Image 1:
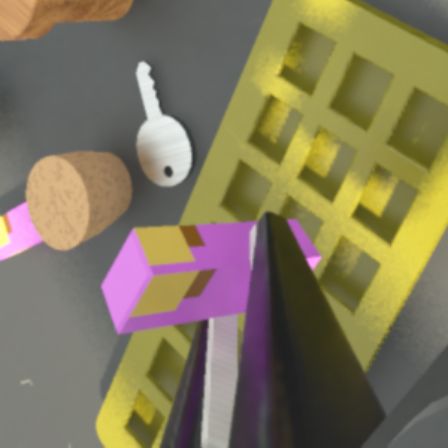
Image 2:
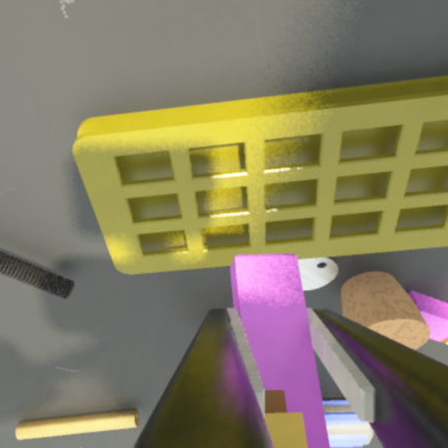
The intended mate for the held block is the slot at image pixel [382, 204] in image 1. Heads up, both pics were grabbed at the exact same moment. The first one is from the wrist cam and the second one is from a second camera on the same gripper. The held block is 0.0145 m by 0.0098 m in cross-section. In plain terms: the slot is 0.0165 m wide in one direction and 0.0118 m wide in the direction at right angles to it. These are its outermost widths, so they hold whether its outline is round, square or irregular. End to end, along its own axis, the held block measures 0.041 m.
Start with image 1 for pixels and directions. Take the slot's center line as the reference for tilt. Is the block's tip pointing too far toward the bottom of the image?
Yes
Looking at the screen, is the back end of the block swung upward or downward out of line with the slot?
upward
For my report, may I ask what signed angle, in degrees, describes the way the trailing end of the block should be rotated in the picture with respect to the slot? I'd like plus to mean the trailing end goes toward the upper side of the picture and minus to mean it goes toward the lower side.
-11°
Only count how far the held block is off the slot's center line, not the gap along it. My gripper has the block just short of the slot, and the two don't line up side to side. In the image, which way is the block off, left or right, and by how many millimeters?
Left, 8 mm
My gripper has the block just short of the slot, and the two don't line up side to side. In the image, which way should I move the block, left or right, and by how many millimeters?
Right, 8 mm
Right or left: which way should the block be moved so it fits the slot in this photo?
right
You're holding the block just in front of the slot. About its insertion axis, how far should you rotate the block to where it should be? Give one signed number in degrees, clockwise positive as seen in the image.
-8°
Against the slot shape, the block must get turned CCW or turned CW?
CCW
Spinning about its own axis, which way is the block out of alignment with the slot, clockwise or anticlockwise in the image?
It's out clockwise.
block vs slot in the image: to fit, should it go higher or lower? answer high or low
high
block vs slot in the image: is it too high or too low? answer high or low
low
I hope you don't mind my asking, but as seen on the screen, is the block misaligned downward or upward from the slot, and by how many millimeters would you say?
Downward, 5 mm
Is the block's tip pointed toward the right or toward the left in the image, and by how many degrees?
Toward the right, 18°
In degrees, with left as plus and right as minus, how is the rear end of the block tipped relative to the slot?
+18°
